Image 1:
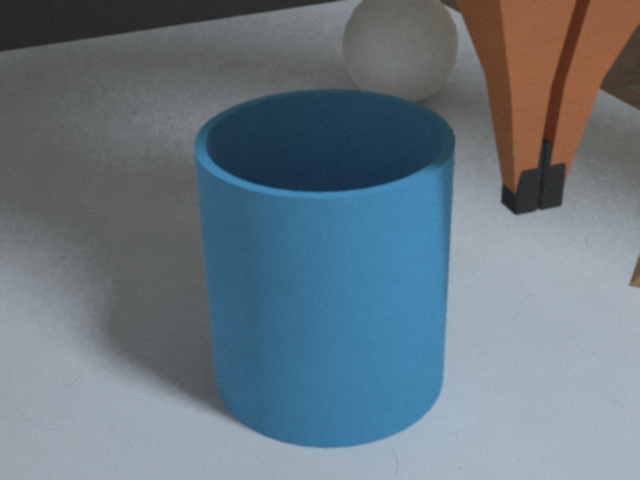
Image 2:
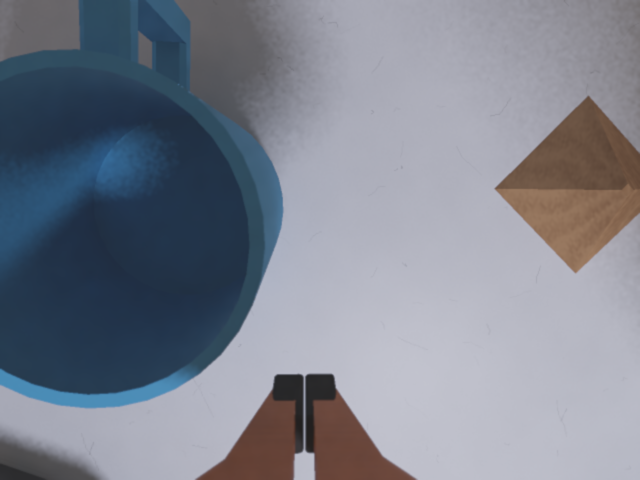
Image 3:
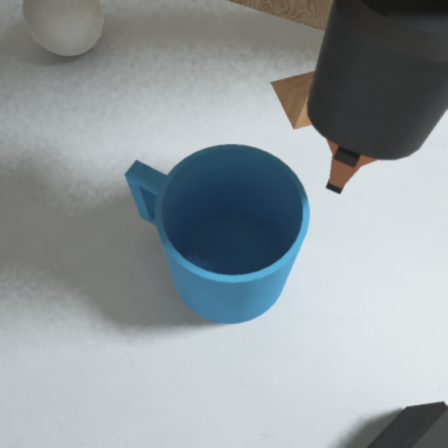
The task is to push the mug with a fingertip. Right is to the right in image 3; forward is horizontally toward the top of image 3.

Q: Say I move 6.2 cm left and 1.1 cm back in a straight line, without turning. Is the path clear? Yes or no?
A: No
